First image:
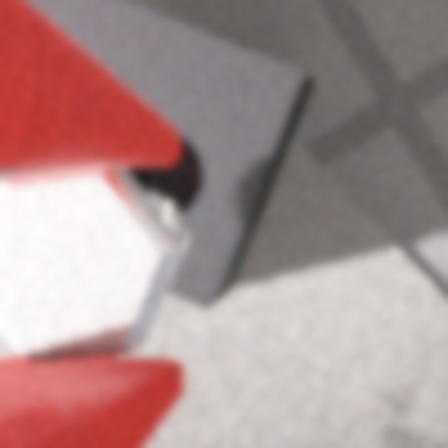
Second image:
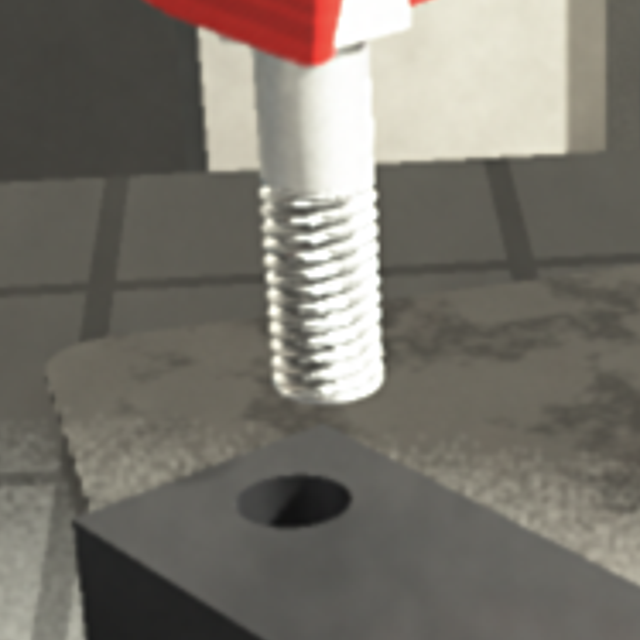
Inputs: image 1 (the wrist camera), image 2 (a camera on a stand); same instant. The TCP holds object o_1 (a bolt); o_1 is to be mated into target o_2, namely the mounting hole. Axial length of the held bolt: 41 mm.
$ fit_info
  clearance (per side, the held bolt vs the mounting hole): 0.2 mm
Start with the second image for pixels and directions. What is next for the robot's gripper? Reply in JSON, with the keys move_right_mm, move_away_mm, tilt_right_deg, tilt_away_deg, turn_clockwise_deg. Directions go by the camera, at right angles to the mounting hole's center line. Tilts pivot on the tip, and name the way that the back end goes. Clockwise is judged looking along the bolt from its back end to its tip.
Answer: {"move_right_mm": -3.7, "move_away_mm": -5.3, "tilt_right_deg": 0, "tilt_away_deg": 0, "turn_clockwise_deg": 0}
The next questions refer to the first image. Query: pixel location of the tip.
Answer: (141, 238)
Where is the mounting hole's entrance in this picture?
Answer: (157, 175)
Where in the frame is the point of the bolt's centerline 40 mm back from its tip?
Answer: (67, 266)
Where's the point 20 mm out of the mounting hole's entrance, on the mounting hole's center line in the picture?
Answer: (127, 179)
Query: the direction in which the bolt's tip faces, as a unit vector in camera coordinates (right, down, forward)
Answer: [0.00, 0.01, 1.00]
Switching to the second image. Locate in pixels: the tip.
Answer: (328, 382)
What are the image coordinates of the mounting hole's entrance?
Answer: (293, 500)
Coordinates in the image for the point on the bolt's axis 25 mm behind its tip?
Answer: (313, 115)
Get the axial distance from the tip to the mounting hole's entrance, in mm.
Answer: 9.0 mm
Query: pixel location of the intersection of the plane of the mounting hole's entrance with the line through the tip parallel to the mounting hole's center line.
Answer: (333, 472)
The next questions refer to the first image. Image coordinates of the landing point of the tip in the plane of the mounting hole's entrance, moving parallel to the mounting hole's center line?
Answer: (154, 233)
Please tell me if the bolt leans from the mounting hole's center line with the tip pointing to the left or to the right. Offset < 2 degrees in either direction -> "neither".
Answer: neither
